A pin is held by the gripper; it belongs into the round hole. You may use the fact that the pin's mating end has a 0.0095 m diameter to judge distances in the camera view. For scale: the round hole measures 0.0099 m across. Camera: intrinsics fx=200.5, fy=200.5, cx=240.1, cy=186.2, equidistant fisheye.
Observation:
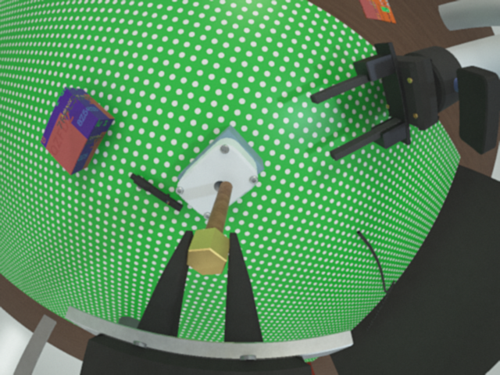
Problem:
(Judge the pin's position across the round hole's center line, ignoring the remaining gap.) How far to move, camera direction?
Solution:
2.0 mm away from the camera.

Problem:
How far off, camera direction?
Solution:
2.0 mm too close to the camera.

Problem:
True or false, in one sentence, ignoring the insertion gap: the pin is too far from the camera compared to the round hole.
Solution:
False, it is not too far from the camera.

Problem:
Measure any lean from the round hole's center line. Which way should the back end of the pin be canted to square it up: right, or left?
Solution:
It should be canted right.

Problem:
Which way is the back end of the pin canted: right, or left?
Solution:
It's canted left.

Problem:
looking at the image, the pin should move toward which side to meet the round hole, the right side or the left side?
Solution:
the left side
